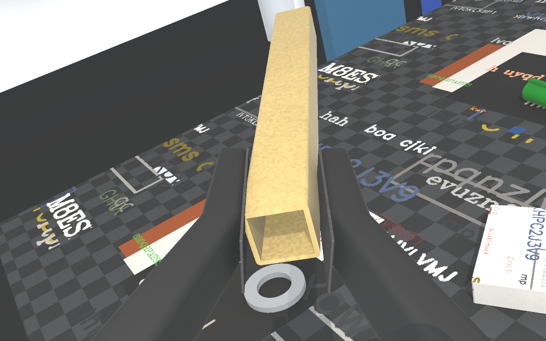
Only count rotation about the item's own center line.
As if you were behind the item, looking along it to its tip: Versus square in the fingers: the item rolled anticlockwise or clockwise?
Anticlockwise

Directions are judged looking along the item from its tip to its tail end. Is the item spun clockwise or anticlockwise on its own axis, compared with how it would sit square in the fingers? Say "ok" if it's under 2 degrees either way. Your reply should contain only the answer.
Clockwise

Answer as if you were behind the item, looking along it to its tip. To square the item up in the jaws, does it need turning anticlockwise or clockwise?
Clockwise

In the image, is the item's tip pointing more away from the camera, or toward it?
Away
